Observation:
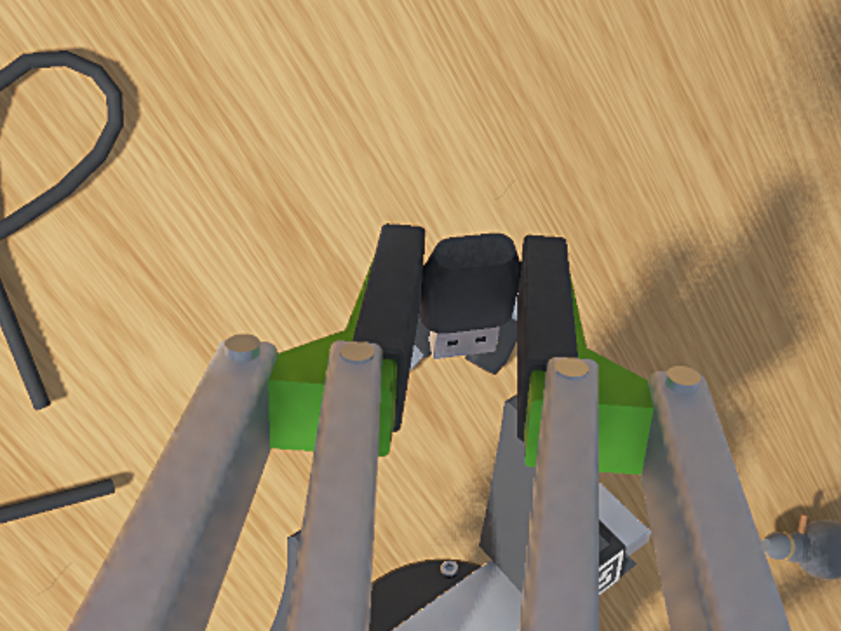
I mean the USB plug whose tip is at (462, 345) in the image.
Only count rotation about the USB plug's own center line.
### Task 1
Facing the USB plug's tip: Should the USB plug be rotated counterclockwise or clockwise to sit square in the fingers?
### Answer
counterclockwise

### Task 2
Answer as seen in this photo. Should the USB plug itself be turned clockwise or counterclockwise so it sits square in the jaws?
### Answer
clockwise

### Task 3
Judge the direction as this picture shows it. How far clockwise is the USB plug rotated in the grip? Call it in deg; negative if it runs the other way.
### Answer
-14

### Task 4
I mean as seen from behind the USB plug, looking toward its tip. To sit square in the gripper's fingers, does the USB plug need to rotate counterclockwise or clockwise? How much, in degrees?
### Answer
clockwise, 14°

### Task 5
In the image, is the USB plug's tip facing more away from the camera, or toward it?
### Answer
away
